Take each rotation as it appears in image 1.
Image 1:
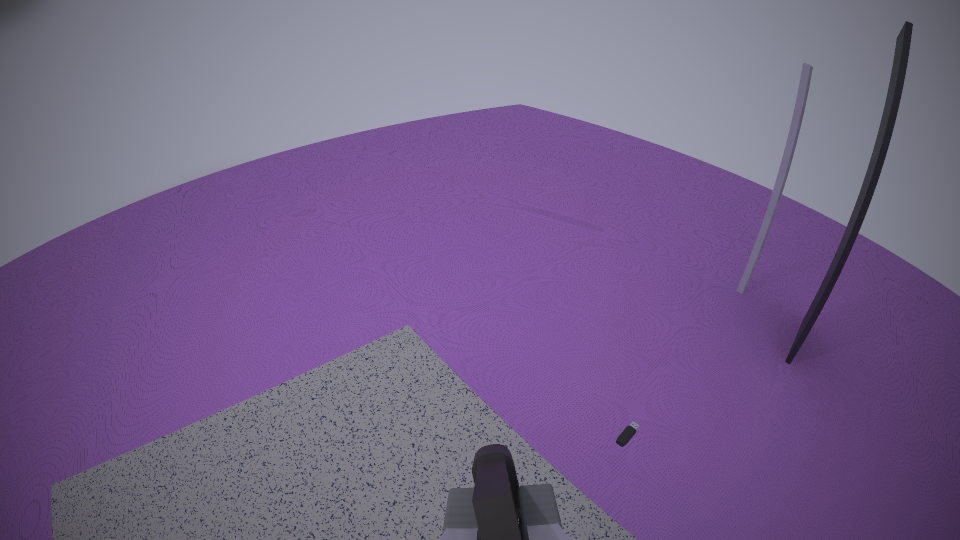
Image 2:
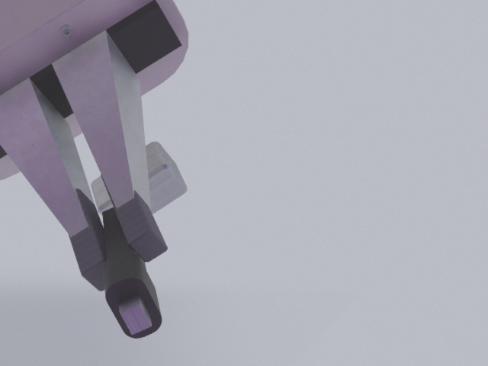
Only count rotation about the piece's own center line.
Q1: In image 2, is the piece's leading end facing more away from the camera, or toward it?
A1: Toward
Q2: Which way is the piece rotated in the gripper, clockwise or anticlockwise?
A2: Anticlockwise
